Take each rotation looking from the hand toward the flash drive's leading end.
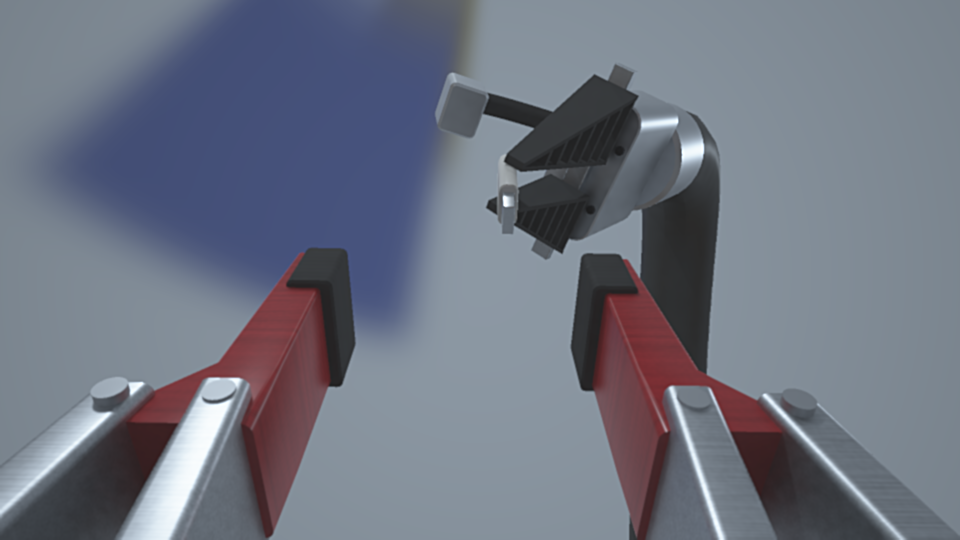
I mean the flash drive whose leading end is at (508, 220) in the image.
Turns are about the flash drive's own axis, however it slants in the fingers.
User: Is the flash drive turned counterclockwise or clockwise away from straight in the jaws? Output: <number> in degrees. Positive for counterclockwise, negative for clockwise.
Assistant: -18
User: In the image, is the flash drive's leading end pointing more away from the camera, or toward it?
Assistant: toward
